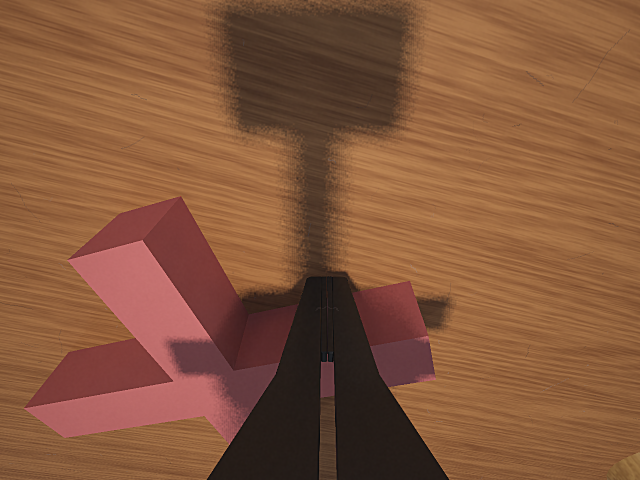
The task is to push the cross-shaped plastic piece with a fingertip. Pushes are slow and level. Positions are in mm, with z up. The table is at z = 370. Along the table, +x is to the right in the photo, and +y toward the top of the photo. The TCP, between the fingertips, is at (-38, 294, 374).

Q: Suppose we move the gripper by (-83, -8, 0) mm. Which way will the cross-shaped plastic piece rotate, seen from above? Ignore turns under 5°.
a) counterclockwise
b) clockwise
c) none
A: a
